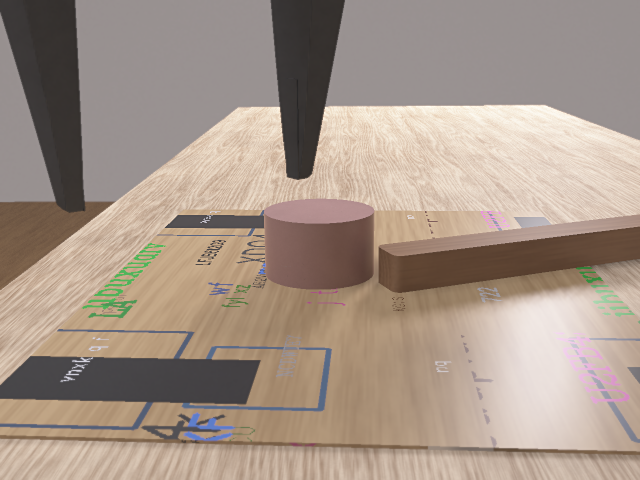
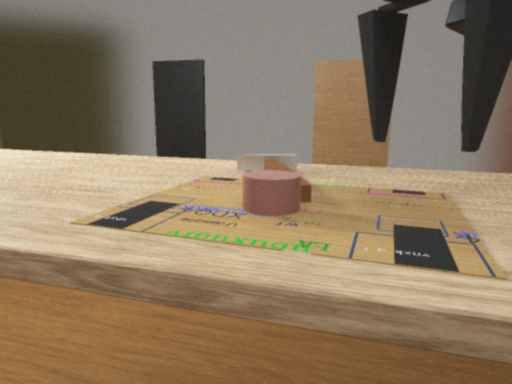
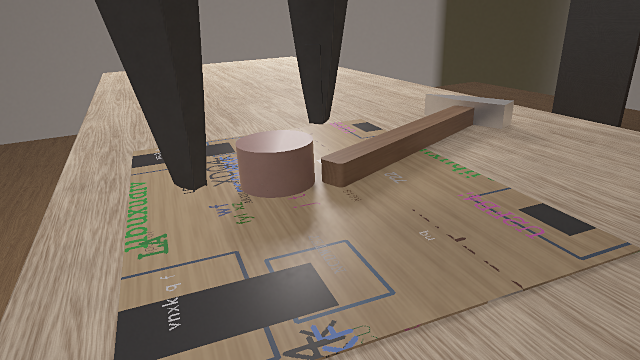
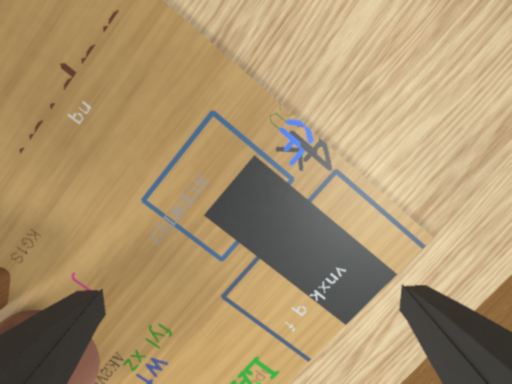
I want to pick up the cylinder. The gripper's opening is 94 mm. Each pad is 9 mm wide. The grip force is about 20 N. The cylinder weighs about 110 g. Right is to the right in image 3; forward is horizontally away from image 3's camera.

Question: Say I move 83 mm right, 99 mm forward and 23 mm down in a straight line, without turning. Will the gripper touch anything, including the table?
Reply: No.
